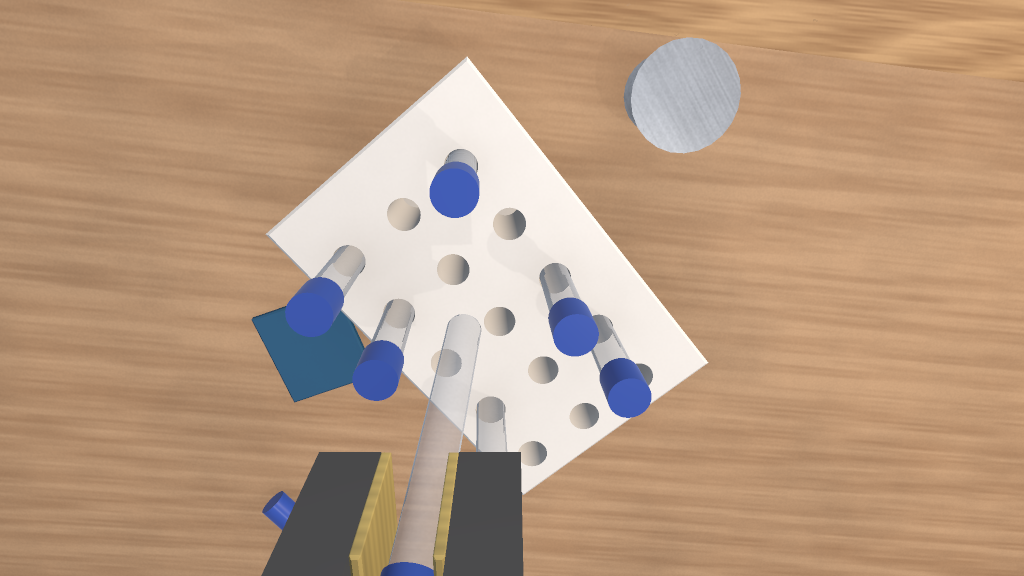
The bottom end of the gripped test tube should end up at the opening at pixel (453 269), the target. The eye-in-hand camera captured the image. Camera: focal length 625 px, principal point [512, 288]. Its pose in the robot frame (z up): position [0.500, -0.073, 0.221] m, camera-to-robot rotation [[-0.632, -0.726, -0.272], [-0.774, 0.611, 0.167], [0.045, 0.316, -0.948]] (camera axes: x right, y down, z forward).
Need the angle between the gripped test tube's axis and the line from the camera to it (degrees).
41.0
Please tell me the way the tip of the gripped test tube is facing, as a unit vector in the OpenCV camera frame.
[0.08, -0.59, 0.80]
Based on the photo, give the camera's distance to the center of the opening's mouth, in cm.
17.4 cm
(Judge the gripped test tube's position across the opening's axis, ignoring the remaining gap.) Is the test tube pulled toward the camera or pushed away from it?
pushed
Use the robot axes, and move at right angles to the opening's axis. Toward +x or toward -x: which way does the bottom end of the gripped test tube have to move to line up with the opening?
+x
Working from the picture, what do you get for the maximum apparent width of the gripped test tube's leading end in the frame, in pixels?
31
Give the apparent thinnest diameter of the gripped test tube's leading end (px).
23
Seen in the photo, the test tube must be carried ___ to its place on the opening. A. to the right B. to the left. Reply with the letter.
B
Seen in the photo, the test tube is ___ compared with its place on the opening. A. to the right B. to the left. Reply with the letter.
A
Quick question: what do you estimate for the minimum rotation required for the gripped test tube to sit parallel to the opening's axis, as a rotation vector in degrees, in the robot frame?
[17, 10, 0]
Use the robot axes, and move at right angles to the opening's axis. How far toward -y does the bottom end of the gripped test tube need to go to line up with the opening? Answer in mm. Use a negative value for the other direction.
1
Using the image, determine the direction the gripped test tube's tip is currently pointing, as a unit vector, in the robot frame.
[0.17, -0.29, -0.94]
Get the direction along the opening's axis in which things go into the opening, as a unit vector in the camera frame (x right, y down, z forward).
[-0.05, -0.32, 0.95]
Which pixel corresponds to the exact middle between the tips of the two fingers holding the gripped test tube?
[422, 490]
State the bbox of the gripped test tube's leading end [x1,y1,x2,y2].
[449, 314, 480, 337]
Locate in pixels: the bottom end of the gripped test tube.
[464, 326]
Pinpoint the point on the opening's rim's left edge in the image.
[437, 267]
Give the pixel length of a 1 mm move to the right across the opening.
3.6
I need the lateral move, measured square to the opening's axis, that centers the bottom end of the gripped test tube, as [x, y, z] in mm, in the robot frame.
[7.6, -1.4, 0.0]
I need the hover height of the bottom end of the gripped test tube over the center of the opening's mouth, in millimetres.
25
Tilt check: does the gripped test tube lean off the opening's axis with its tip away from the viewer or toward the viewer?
Toward
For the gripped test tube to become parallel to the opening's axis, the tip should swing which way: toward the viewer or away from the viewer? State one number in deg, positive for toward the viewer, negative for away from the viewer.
-18.9
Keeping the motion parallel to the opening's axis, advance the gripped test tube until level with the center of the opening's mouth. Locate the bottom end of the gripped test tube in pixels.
[467, 292]
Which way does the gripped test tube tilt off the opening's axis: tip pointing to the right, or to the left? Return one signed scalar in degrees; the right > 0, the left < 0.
4.4
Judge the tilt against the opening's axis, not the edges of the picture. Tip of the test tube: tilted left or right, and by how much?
Right by 4.4°
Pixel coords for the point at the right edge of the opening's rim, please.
[469, 271]
